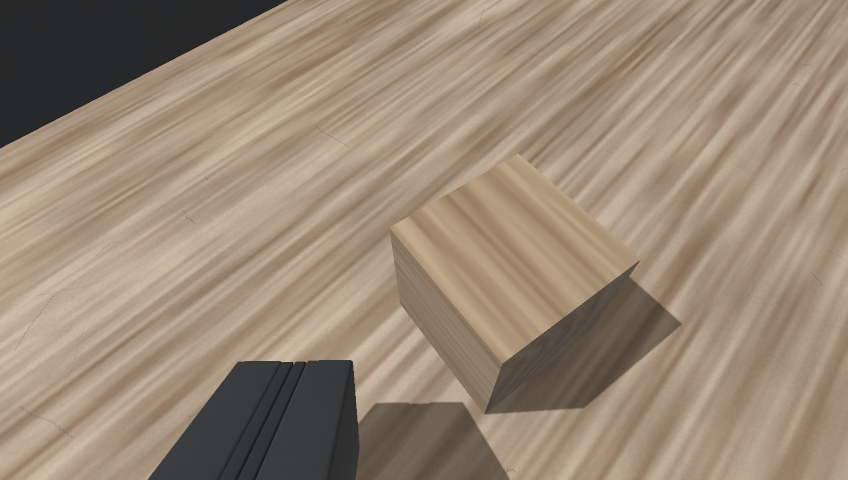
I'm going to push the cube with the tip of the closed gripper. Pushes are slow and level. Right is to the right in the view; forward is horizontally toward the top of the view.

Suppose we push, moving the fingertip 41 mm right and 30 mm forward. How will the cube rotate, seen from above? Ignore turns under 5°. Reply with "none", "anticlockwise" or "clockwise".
none
